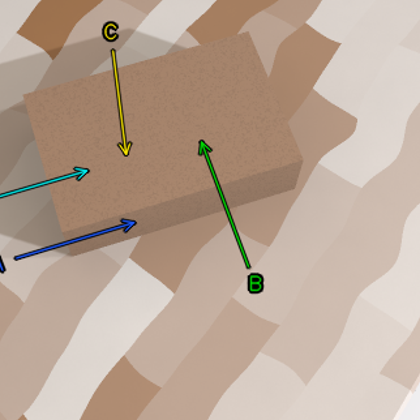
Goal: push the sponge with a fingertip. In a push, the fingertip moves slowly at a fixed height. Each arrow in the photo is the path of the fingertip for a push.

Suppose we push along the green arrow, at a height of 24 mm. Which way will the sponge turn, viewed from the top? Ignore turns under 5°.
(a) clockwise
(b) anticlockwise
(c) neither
b

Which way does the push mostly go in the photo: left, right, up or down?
up
